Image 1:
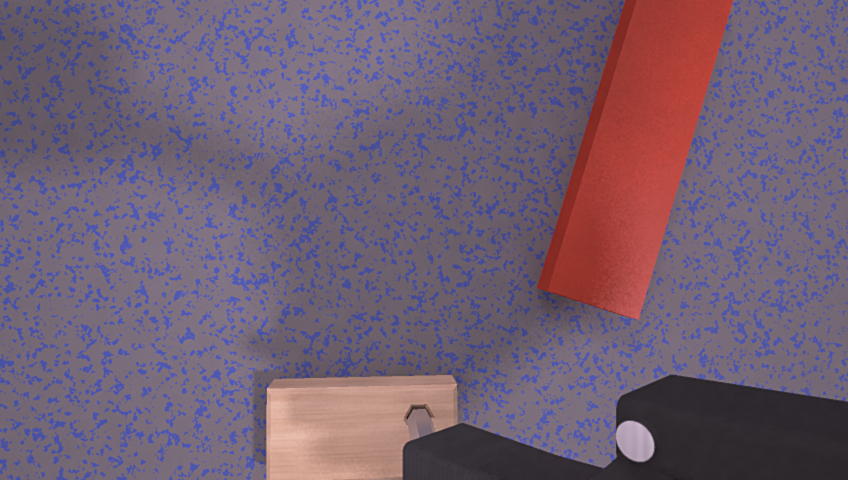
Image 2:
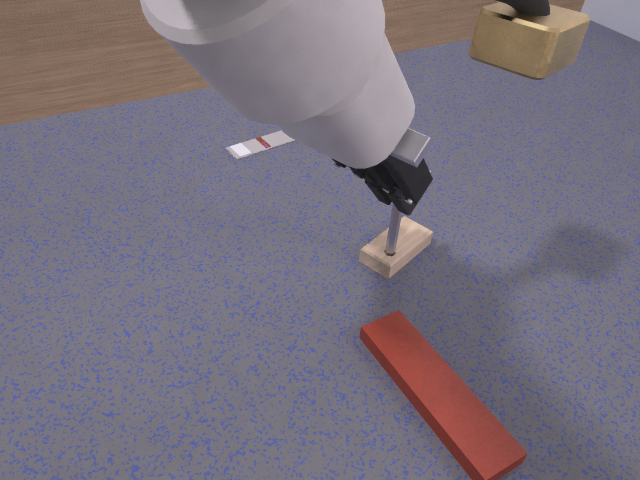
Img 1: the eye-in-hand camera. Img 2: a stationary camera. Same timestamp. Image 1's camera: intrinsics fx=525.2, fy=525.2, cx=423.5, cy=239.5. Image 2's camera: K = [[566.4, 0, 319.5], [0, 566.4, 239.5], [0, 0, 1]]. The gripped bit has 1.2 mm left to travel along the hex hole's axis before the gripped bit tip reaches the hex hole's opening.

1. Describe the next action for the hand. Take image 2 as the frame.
It's lined up and straight, so slide it straight in.
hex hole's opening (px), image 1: (419, 418)
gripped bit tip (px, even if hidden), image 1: (419, 419)
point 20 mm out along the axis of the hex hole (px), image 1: (425, 444)
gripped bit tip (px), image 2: (390, 250)
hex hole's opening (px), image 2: (389, 252)
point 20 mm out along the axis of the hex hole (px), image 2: (393, 230)
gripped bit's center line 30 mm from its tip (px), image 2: (396, 216)
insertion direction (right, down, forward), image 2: [-0.05, 0.75, 0.66]
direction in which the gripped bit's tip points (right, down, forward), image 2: [-0.05, 0.75, 0.66]
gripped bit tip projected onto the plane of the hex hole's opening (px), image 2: (389, 252)
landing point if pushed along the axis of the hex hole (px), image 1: (418, 418)
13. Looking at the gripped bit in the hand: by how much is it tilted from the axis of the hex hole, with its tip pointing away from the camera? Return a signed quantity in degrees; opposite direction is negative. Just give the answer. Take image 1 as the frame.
0
